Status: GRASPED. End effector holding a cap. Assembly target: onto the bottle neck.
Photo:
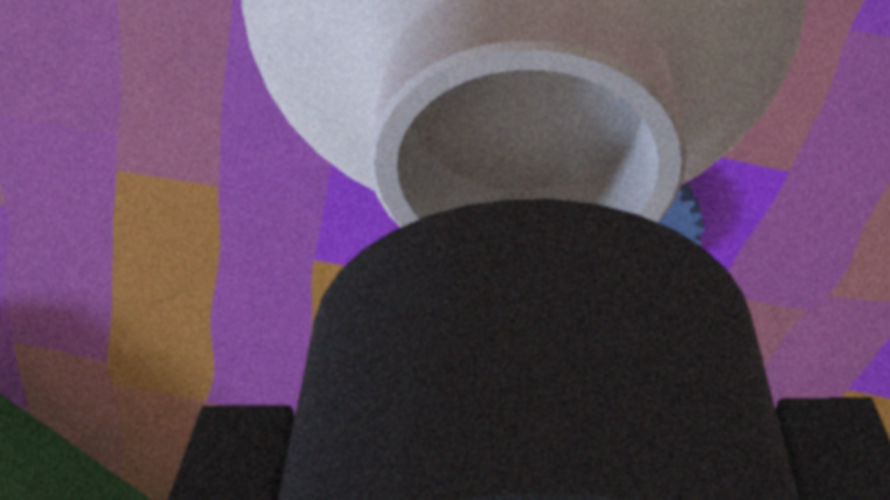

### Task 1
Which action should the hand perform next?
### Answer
It's lined up and straight, so guide it straight on.
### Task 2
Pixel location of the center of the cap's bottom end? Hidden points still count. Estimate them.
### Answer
[531, 351]
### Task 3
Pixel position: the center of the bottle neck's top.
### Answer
[527, 172]
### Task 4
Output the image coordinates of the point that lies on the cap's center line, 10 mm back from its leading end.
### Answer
[533, 434]
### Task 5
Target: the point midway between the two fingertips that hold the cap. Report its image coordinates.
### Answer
[533, 428]
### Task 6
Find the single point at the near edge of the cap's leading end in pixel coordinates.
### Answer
[527, 196]
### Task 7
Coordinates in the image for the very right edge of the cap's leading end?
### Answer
[751, 348]
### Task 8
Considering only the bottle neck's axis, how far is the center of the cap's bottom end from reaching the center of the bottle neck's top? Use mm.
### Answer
29 mm
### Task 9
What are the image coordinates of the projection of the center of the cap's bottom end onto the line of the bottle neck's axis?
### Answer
[531, 351]
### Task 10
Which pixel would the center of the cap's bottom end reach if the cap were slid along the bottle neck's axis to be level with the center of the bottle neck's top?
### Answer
[527, 172]
